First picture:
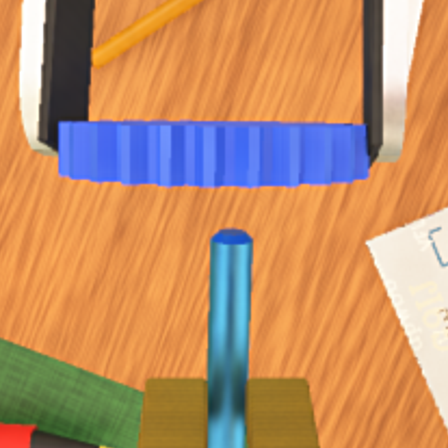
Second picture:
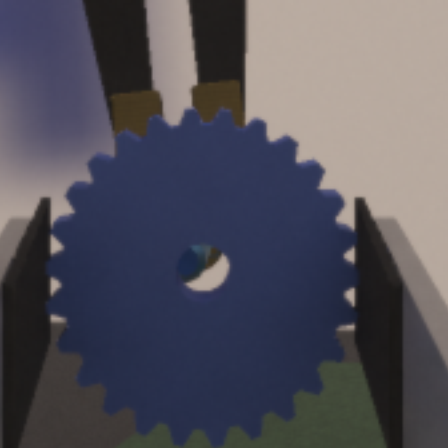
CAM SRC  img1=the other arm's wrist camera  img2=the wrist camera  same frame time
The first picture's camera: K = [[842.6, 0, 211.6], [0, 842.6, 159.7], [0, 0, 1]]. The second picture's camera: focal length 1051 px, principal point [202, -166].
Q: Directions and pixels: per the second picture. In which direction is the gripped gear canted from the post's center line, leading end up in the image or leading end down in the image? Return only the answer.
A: up
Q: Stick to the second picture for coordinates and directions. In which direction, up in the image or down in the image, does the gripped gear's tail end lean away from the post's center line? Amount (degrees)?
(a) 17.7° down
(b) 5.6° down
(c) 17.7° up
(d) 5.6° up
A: b
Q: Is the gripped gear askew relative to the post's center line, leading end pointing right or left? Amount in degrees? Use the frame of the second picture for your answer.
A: left, 1.7°
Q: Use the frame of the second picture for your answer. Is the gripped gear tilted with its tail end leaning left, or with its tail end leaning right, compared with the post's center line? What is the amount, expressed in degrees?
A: right, 1.7°
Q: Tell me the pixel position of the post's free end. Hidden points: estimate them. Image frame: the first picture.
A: [232, 231]
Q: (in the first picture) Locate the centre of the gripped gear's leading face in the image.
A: [213, 173]
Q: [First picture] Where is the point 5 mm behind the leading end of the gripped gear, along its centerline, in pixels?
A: [213, 141]
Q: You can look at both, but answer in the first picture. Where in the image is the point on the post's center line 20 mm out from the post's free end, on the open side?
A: [236, 104]
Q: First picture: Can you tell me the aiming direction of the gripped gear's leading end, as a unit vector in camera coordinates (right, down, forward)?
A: [-0.01, 1.00, 0.06]
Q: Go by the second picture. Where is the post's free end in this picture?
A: [185, 261]
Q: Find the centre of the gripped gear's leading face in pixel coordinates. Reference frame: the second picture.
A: [202, 263]
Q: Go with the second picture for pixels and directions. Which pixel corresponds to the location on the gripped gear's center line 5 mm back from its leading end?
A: [202, 269]
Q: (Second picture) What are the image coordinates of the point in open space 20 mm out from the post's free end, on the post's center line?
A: [178, 272]
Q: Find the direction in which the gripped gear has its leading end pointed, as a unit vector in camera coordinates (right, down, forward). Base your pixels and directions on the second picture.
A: [0.00, 0.21, 0.98]
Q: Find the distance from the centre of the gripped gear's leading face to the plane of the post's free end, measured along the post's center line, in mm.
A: 9.2 mm
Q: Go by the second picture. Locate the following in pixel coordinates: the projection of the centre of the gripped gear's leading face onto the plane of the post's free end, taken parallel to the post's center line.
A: [204, 258]
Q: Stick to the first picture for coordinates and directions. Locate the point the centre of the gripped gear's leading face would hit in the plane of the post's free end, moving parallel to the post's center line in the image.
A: [211, 231]
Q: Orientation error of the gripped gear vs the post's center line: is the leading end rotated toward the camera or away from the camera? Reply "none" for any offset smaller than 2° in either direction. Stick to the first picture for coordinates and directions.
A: toward
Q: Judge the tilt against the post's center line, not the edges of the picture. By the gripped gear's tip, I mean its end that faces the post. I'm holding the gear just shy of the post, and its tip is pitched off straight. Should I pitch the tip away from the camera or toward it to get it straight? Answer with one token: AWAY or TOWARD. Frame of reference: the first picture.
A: AWAY
